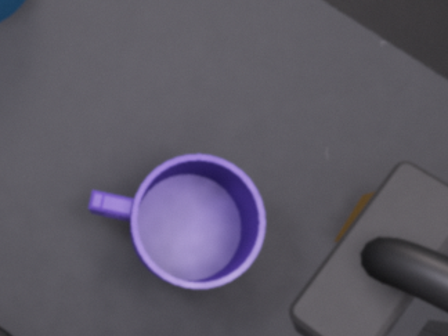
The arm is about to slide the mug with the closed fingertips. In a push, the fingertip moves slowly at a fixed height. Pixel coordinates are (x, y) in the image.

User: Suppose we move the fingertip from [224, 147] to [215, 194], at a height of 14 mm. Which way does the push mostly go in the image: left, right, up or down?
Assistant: down

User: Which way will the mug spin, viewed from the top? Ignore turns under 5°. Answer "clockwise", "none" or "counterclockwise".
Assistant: clockwise
